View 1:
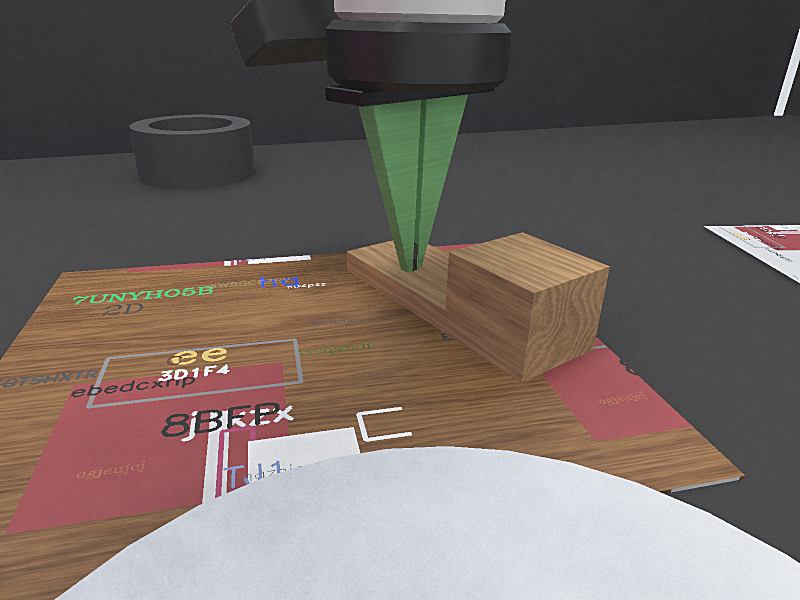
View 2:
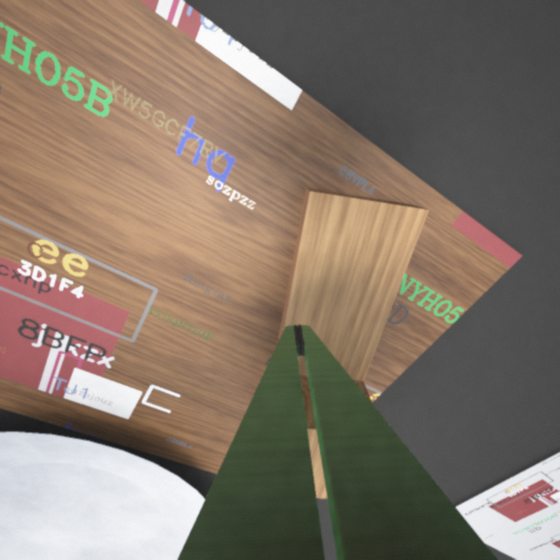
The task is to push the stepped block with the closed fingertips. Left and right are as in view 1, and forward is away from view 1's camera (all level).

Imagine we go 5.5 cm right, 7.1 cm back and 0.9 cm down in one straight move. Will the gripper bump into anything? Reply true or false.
true
